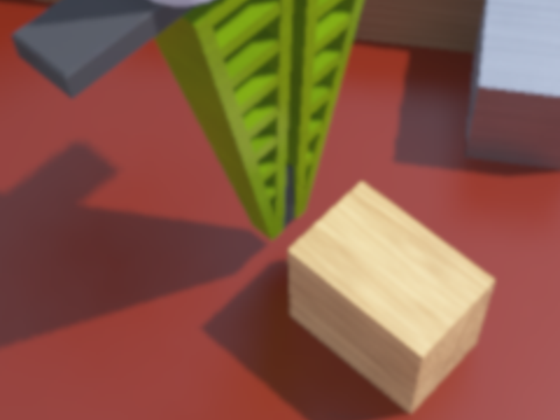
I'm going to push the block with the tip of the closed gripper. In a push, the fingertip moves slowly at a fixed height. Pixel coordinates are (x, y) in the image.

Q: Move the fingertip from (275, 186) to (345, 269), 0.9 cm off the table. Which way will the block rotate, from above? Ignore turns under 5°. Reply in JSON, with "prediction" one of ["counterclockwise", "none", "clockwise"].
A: {"prediction": "none"}
